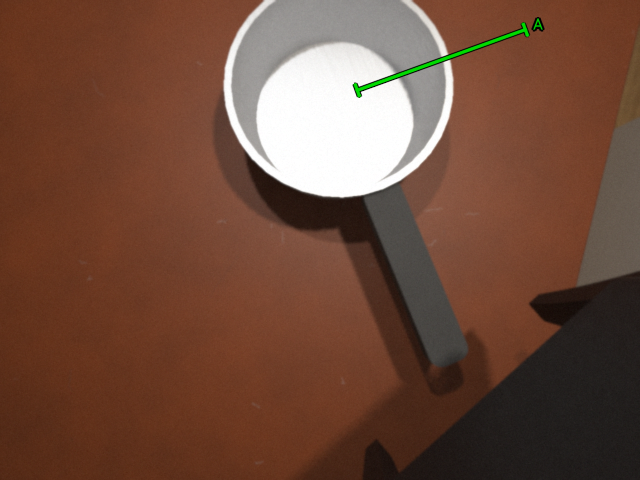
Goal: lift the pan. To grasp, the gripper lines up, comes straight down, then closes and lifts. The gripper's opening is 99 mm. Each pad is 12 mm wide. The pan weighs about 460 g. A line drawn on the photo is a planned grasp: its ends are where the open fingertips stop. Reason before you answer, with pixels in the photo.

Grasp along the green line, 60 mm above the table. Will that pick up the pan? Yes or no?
Open fingertips: (357, 90) and (525, 29)
Way in: clear.
Between the pads: nothing. They close 6 mm short of it.
Answer: No
